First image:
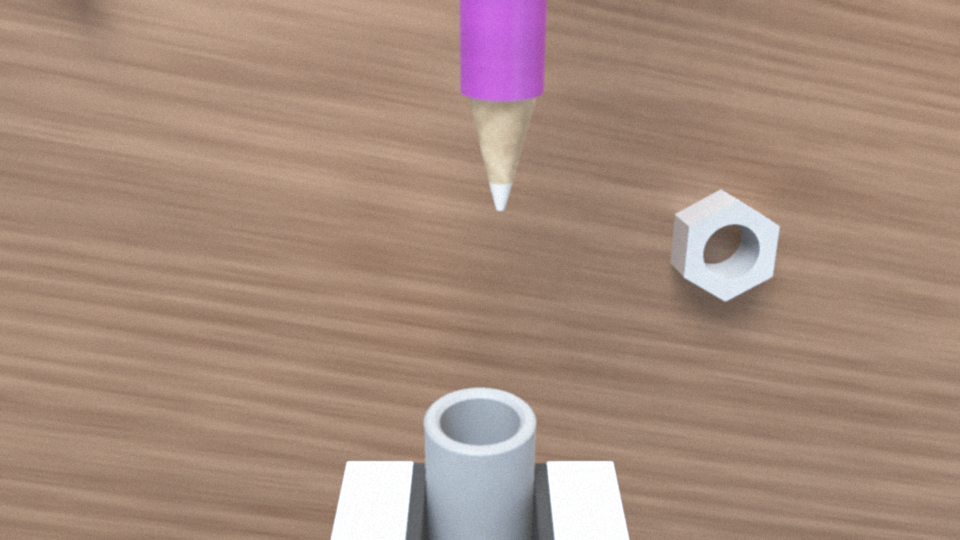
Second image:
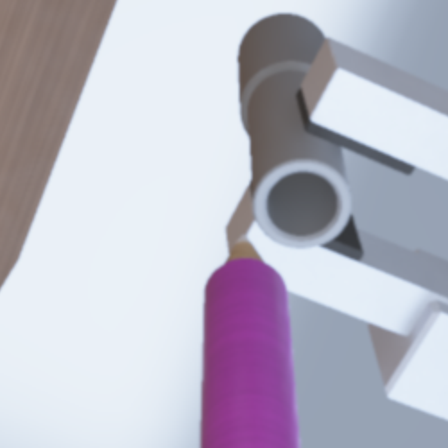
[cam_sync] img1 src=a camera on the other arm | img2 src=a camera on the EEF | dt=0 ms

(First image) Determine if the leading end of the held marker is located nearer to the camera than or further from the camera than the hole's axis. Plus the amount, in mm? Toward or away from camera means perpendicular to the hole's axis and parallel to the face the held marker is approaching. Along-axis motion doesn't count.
further, 13.0 mm

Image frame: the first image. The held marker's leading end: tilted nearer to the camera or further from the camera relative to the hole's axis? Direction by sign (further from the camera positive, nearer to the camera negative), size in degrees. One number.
-1

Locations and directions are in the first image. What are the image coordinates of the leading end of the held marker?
(500, 209)

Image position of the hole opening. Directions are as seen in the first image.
(479, 417)

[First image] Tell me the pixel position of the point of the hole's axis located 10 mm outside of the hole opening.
(479, 359)

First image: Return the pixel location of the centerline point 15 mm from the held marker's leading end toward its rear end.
(501, 108)

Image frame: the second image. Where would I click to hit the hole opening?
(302, 205)

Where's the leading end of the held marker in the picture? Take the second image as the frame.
(243, 238)

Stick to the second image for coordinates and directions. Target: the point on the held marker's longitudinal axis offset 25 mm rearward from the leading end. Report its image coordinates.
(246, 323)

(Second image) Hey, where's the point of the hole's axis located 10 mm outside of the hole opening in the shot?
(305, 233)

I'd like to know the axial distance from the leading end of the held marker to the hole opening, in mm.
28.0 mm

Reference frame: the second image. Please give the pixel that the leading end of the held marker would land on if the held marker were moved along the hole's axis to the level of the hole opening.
(240, 160)

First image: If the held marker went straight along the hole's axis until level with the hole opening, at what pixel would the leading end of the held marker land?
(498, 370)

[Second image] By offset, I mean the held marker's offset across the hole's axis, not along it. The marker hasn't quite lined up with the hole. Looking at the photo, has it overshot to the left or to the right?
It has overshot to the left.

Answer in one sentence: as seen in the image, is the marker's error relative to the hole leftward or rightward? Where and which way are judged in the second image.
Its error is leftward.
